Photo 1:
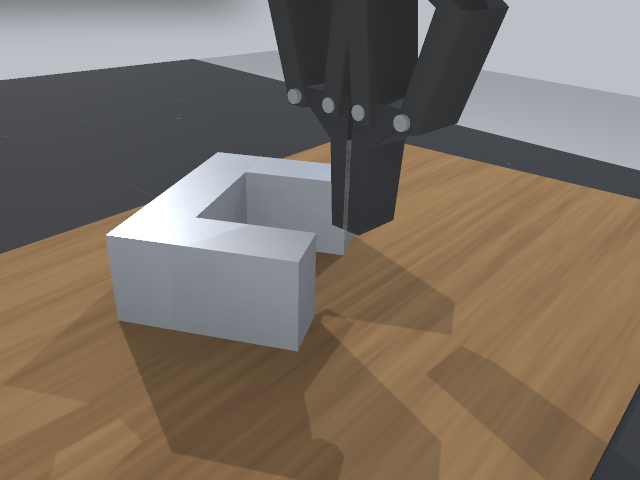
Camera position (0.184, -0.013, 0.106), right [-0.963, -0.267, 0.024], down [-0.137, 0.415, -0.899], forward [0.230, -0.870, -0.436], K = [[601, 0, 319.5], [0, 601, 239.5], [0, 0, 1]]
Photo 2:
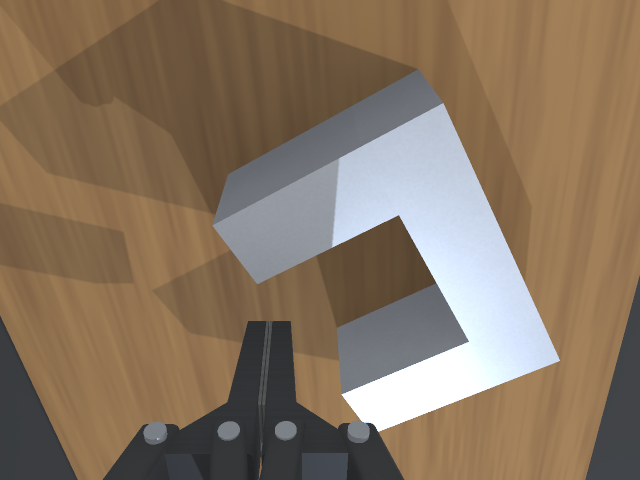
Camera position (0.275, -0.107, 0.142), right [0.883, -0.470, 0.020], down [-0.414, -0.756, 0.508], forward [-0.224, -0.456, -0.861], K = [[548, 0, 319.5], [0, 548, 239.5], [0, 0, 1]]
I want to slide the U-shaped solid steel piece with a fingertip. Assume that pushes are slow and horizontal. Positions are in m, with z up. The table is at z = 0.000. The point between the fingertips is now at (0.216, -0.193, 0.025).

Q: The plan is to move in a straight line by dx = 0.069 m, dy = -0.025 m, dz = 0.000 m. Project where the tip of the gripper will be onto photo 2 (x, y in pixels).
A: (537, 314)

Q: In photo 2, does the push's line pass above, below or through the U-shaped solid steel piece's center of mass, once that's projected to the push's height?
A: Below it

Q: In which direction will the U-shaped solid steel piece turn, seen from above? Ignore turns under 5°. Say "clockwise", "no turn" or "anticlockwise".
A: anticlockwise

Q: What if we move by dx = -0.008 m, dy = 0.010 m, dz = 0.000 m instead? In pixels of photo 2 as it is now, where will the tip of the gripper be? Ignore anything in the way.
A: (226, 331)

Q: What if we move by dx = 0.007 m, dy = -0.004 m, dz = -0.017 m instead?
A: (298, 308)
